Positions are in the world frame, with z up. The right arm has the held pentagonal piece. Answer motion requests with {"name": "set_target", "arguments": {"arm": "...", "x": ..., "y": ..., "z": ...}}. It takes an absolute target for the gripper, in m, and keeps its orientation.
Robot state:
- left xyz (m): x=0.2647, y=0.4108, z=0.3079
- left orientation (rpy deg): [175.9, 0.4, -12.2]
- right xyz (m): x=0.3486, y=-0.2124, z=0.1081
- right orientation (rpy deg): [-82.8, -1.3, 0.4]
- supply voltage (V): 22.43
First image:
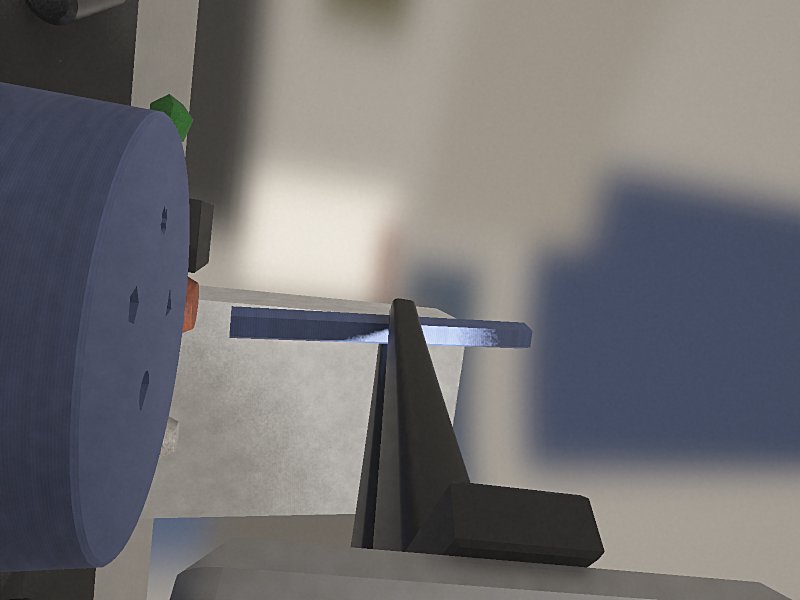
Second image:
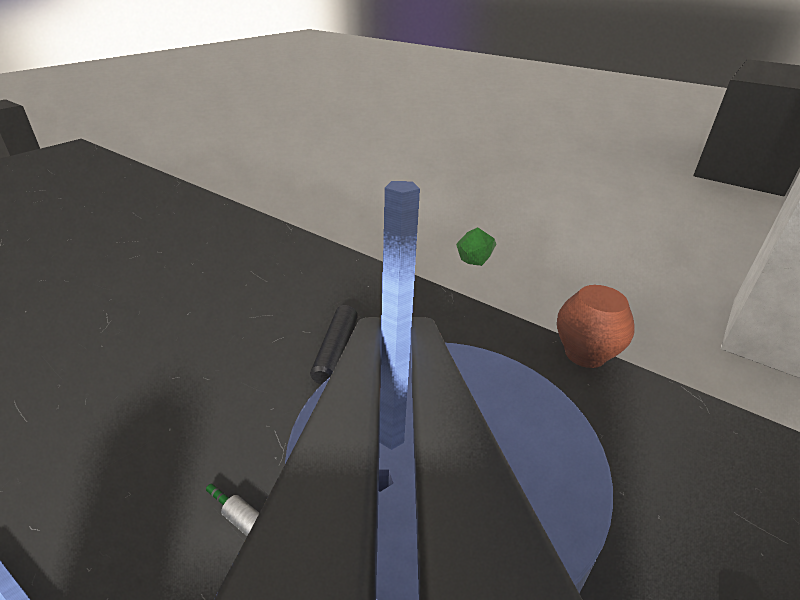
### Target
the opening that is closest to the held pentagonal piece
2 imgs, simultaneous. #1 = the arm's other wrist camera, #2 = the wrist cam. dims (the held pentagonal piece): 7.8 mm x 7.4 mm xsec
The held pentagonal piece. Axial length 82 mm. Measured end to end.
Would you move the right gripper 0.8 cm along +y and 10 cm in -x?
{"name": "set_target", "arguments": {"arm": "right", "x": 0.2486, "y": -0.2044, "z": 0.1081}}
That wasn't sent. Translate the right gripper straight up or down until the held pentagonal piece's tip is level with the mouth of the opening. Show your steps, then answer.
Now at x=0.3486, y=-0.2124, z=0.1081
Move by x=0.0000, y=0.0000, z=-0.0205
x: 0.3486 + 0.0000 = 0.3486
y: -0.2124 + 0.0000 = -0.2124
z: 0.1081 - 0.0205 = 0.0876
=> {"name": "set_target", "arguments": {"arm": "right", "x": 0.3486, "y": -0.2124, "z": 0.0876}}
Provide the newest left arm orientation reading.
[175.9, 0.4, -12.2]
